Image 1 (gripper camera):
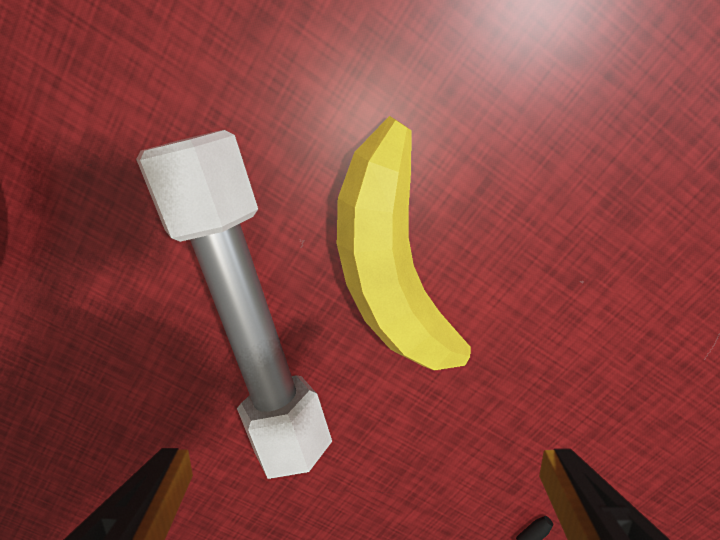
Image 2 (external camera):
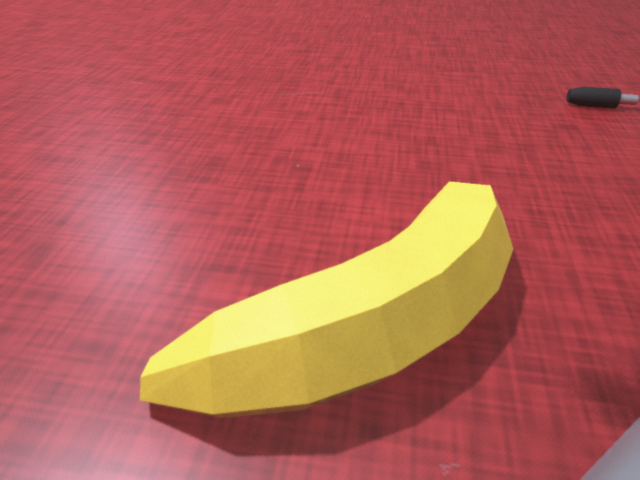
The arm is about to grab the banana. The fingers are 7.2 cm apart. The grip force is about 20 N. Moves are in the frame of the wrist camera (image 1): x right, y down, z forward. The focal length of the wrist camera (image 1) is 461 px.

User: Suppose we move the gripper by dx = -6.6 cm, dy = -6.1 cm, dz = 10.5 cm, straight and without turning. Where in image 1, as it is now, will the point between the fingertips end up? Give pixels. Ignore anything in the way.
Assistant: (210, 219)

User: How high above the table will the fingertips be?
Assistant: 3.4 cm

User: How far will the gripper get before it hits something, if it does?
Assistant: All the way

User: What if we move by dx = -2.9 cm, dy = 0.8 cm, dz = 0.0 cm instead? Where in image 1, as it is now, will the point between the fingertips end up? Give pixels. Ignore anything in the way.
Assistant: (222, 499)

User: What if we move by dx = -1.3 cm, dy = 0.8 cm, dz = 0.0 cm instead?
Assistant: (300, 502)
